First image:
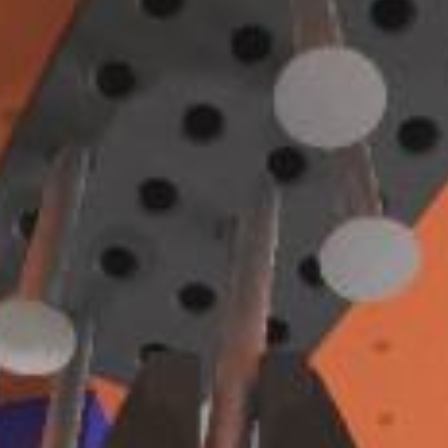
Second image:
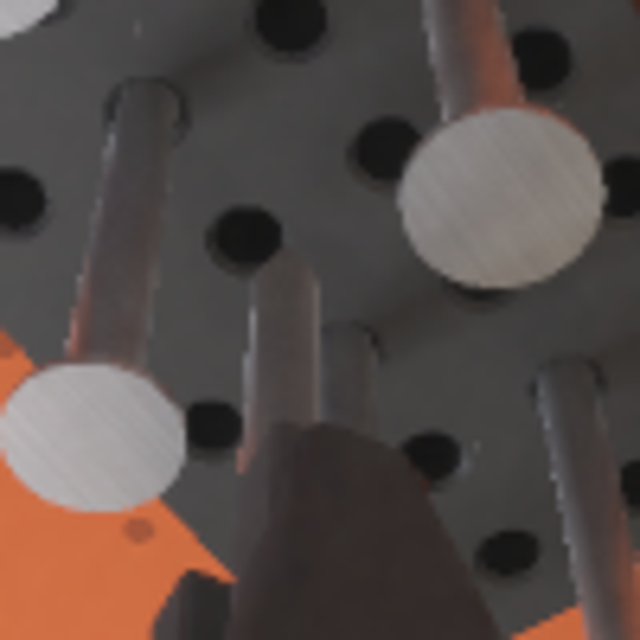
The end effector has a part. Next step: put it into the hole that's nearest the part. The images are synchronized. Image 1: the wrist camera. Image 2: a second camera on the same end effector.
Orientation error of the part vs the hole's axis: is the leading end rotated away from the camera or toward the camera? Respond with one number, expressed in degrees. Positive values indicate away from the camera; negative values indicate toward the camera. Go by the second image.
7
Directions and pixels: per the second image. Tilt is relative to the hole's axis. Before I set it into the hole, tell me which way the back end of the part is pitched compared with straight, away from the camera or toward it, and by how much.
Toward the camera by 7°
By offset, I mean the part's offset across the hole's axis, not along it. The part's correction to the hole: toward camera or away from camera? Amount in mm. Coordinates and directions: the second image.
Away from camera, 2.1 mm.
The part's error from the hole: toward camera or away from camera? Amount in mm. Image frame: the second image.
Toward camera, 2.1 mm.
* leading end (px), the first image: (266, 168)
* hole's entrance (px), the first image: (285, 166)
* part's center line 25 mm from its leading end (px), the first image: (253, 263)
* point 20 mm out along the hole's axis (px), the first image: (291, 232)
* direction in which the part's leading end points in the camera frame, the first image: [0.10, -0.70, 0.71]
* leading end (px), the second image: (286, 248)
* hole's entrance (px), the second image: (248, 241)
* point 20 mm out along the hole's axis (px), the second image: (243, 365)
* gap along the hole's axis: 4.7 mm
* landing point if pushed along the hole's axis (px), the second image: (287, 222)
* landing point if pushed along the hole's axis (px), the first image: (265, 154)
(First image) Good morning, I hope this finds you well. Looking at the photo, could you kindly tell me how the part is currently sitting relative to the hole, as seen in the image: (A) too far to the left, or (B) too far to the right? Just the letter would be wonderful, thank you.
A
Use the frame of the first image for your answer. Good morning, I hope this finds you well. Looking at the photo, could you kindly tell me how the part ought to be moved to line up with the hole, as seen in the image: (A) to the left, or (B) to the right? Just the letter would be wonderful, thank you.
B
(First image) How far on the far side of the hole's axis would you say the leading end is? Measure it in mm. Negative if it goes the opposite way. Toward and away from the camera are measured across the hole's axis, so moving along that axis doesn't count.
-2.6
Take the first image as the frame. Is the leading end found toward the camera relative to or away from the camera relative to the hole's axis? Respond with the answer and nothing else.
toward
